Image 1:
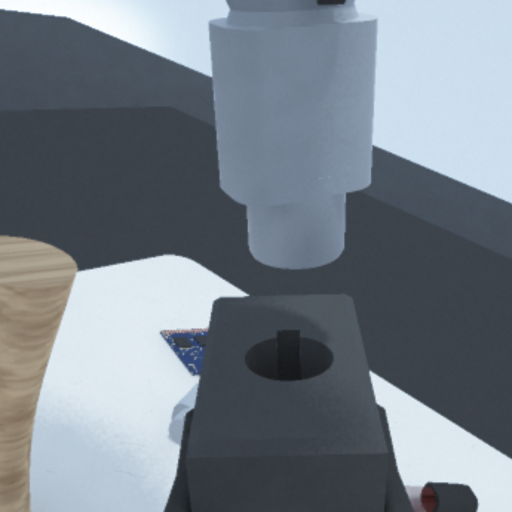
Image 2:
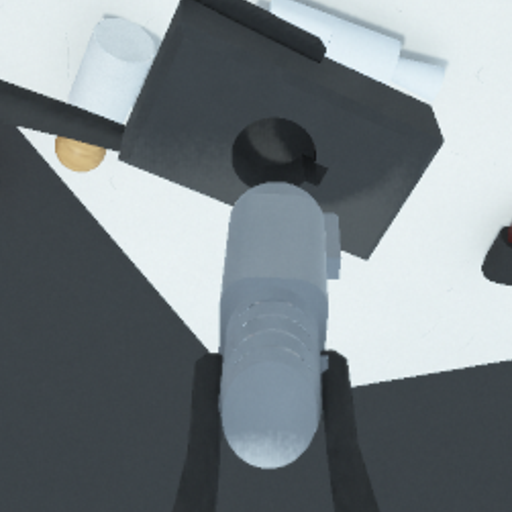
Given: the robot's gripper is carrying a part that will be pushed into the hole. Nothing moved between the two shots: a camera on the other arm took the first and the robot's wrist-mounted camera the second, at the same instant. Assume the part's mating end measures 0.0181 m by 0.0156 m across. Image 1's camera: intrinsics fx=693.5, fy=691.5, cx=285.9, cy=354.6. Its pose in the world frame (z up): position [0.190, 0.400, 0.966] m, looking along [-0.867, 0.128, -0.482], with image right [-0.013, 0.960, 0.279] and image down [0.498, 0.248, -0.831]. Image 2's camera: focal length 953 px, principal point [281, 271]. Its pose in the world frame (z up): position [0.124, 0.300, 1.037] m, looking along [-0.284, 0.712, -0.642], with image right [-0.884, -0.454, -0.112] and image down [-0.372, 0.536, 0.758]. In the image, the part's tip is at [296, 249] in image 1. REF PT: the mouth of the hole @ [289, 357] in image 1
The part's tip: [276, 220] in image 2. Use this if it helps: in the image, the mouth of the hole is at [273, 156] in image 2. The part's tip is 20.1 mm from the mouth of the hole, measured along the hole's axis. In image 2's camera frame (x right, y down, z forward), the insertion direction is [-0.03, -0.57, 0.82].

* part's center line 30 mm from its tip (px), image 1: [293, 54]
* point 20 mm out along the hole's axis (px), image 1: [287, 252]
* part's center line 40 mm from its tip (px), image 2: [271, 369]
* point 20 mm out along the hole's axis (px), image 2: [276, 211]
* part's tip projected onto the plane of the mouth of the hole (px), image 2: [273, 164]
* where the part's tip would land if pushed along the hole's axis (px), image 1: [297, 354]

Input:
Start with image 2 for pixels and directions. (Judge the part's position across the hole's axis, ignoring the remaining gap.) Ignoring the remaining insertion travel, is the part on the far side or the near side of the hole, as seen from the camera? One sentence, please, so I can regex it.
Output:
It is on the far side.

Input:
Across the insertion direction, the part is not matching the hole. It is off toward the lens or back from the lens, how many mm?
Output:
Back from the lens, 1.8 mm.

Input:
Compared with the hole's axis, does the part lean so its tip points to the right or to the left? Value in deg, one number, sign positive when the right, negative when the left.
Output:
2

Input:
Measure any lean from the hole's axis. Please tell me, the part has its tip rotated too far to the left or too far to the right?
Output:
Too far to the right.

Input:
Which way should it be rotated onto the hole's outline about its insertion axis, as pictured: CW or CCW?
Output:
CW

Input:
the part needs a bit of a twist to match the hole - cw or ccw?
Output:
cw

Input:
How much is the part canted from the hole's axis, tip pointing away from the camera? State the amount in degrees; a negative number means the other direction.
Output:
1

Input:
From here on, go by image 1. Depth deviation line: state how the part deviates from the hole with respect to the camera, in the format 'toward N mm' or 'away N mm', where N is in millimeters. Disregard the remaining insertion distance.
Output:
away 0.9 mm

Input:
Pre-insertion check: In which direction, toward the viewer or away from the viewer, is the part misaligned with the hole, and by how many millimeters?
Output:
Away from the viewer, 0.9 mm
